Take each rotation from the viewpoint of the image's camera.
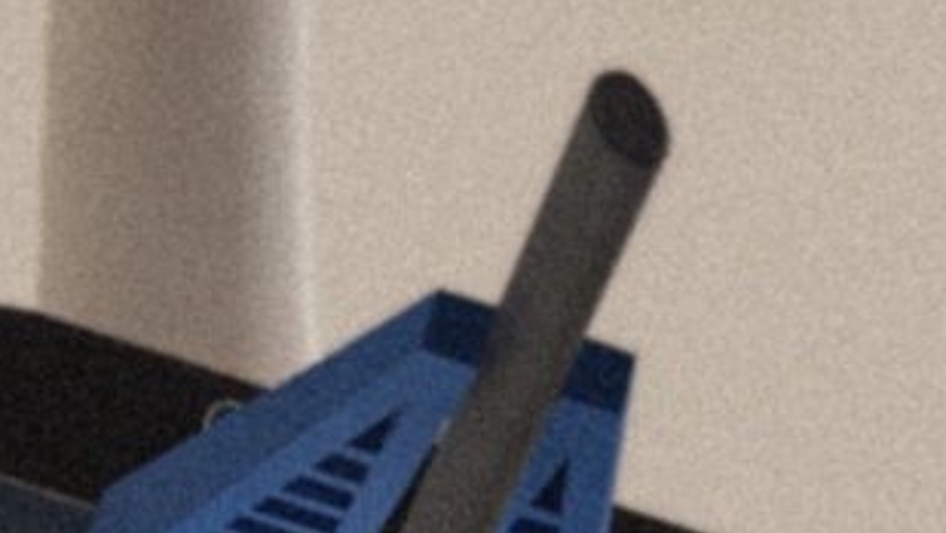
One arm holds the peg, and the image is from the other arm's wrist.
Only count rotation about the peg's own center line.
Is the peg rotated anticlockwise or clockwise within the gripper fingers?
anticlockwise

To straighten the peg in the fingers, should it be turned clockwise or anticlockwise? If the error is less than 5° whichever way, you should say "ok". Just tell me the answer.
clockwise

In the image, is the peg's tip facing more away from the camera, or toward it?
toward
